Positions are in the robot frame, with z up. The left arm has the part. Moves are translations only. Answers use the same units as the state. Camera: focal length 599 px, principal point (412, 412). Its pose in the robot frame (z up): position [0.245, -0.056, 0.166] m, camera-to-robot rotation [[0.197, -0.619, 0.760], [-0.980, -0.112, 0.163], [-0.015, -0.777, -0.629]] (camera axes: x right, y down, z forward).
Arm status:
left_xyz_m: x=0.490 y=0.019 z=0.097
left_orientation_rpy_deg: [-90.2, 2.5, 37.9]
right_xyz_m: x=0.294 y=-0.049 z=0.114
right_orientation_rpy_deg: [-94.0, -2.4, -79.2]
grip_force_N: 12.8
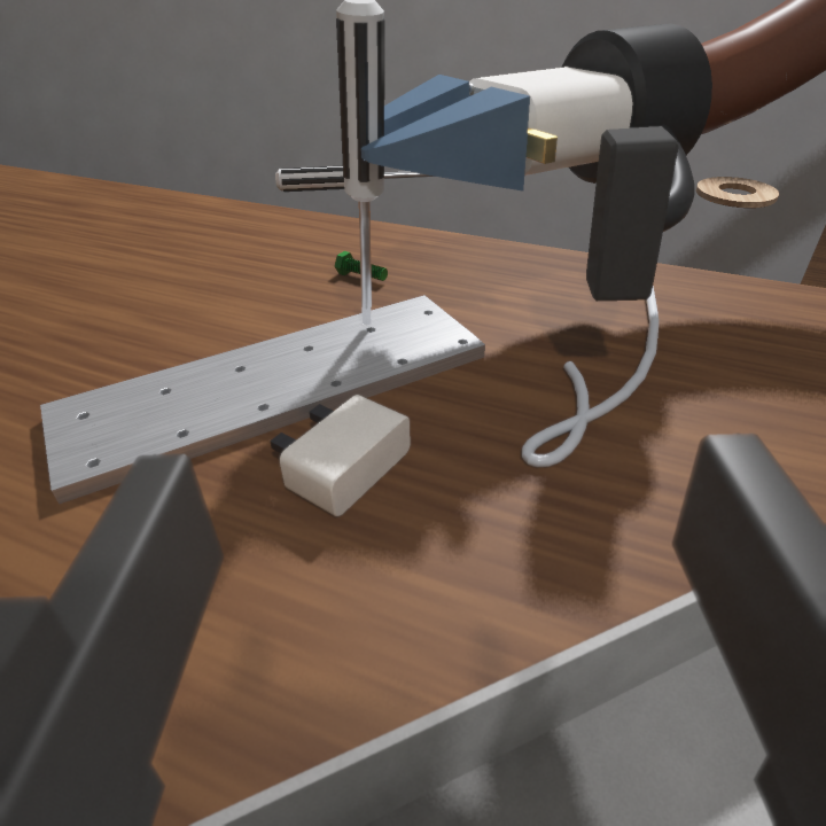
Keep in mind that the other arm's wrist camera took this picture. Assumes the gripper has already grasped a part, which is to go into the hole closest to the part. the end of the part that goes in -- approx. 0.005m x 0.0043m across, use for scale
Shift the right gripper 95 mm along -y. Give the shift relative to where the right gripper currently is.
x=0.000 y=-0.095 z=0.000
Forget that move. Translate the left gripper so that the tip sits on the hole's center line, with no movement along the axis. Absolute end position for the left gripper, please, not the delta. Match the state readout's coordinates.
x=0.489 y=0.017 z=0.097
